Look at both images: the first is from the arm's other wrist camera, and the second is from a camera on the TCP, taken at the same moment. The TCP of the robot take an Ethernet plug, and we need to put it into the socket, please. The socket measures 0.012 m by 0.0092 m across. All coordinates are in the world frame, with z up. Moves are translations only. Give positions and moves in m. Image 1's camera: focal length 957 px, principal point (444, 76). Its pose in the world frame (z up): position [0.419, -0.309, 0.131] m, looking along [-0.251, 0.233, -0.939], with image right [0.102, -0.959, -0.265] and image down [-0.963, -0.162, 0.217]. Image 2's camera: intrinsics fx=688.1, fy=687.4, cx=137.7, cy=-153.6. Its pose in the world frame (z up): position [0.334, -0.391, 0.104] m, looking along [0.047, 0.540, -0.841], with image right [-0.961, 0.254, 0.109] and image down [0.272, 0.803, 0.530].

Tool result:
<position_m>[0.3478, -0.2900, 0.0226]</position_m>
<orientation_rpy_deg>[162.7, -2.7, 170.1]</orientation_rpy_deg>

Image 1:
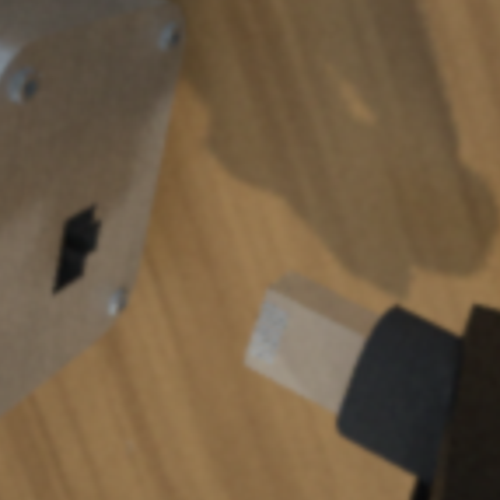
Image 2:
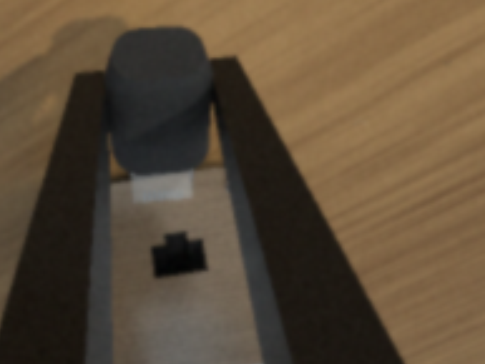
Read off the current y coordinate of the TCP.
-0.2900 m

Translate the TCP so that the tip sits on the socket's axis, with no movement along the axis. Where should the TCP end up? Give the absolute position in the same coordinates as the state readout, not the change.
[0.3458, -0.2896, 0.0226]

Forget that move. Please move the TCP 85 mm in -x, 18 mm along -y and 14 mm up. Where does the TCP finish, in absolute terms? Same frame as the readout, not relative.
[0.2628, -0.3080, 0.0366]
